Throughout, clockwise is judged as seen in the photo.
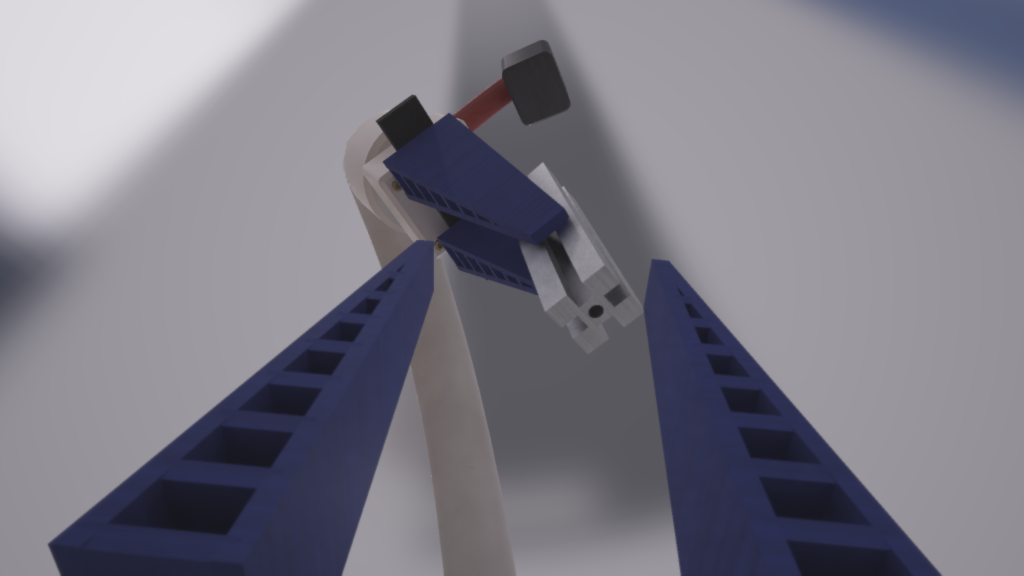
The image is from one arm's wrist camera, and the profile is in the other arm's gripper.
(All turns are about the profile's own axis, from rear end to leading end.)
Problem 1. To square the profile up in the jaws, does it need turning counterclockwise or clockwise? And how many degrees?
clockwise, 10.8°
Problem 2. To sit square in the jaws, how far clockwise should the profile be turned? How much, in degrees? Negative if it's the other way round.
+10.8
